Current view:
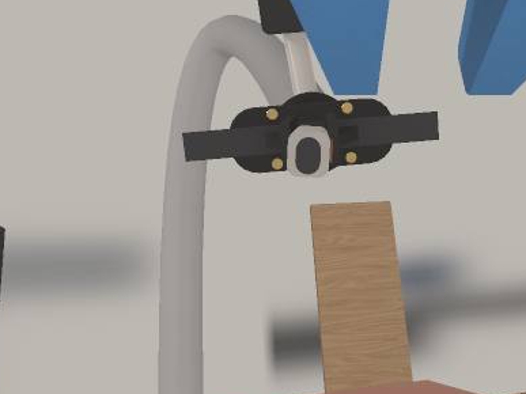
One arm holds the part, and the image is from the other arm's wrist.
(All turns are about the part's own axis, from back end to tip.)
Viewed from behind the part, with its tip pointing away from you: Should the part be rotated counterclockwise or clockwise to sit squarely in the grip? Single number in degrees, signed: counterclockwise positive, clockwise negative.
-8
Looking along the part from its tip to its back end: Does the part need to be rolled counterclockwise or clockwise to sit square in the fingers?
Counterclockwise
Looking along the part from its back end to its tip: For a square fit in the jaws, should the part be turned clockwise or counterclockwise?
Clockwise
